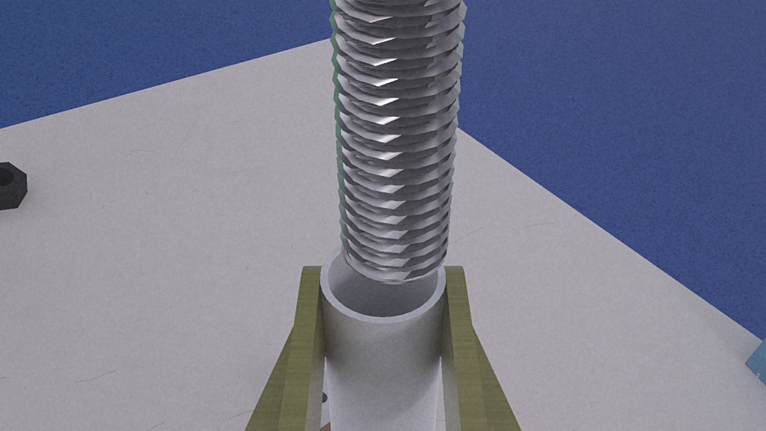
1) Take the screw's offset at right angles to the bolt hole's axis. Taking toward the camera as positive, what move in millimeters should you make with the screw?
-2.7 mm

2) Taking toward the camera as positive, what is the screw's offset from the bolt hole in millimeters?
2.7 mm

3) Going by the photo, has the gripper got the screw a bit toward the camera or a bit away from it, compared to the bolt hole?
A bit toward the camera, 2.7 mm.

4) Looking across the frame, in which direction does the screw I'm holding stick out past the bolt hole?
To the right.

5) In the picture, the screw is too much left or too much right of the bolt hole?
Too much right

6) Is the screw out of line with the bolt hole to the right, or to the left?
right
